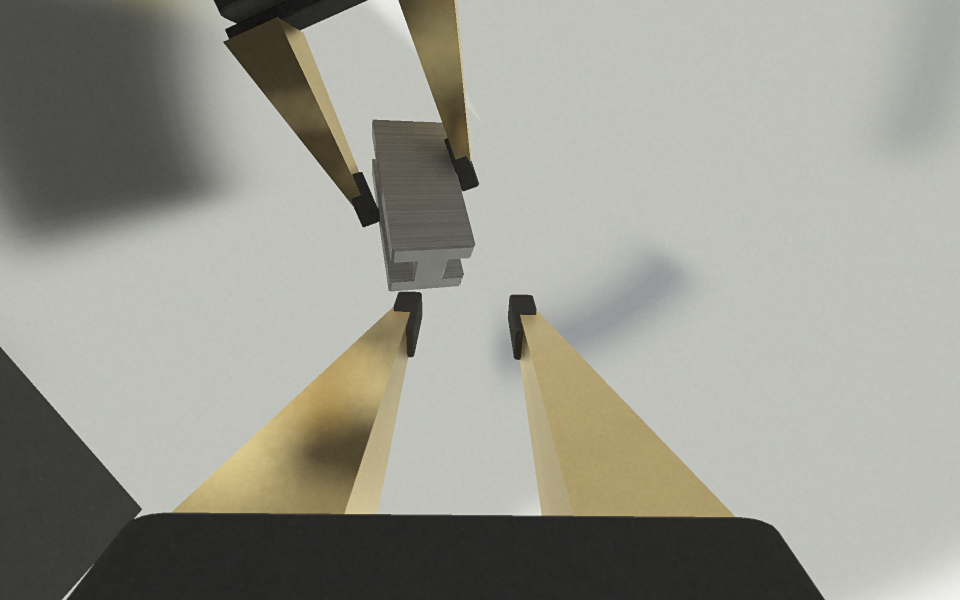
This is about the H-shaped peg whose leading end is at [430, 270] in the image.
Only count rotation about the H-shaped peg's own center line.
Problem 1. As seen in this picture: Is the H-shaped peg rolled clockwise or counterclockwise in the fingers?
Clockwise
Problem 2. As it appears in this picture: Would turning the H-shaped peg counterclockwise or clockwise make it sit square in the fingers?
Counterclockwise
